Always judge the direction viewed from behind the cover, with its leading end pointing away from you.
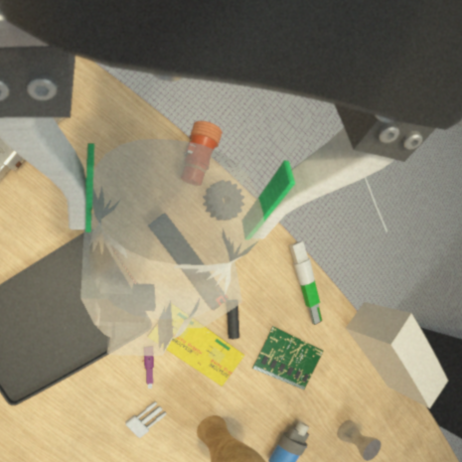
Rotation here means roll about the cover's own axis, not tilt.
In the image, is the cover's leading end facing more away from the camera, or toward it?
away

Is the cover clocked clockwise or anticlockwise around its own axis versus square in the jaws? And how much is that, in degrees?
0.0°
